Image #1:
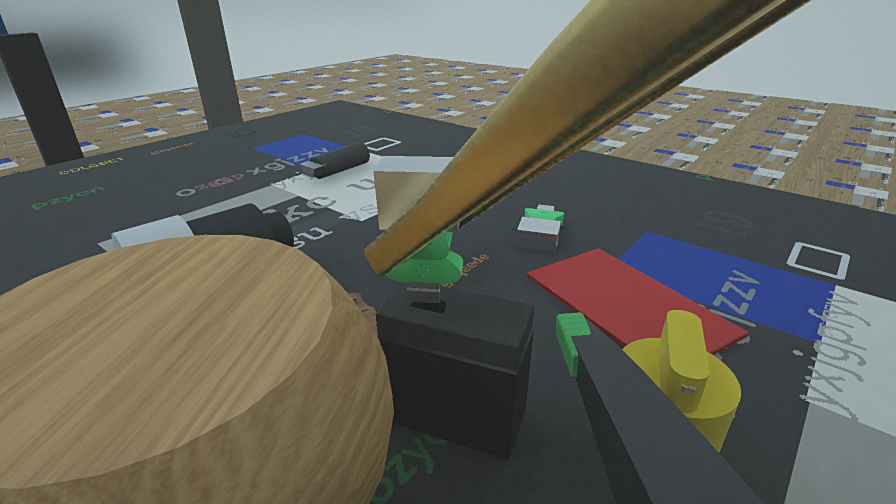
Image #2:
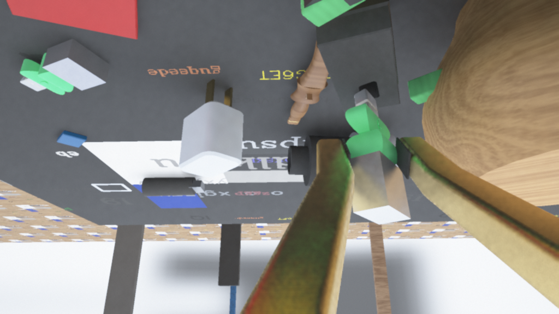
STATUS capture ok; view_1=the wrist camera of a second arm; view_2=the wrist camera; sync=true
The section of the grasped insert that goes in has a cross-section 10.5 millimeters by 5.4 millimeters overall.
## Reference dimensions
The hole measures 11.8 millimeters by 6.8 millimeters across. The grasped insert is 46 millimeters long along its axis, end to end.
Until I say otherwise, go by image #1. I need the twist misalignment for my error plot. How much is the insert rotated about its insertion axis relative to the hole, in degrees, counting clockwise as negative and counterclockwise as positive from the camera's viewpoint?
14°
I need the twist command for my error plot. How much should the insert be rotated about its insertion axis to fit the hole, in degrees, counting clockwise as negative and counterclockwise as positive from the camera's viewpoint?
-14°
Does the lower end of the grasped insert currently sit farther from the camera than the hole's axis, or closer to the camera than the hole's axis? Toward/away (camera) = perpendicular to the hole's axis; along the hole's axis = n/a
farther
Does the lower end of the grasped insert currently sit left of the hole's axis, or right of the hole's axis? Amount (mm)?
left, 1 mm
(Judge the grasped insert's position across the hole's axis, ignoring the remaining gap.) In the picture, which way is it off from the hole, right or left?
left
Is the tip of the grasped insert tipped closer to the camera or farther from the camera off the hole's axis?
farther
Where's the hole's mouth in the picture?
(430, 304)
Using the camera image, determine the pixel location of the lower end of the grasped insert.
(425, 297)
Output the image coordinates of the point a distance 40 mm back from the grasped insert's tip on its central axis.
(419, 185)
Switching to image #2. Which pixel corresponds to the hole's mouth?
(369, 91)
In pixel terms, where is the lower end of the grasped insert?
(364, 96)
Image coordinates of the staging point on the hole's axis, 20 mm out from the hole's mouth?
(374, 139)
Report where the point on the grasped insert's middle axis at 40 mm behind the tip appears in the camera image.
(380, 197)
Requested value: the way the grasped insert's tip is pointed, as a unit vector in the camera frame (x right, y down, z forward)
[-0.05, -0.92, 0.40]
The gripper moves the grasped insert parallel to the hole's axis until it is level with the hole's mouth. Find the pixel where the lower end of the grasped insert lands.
(364, 95)
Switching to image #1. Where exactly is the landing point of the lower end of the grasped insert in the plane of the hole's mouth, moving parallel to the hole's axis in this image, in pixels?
(425, 299)
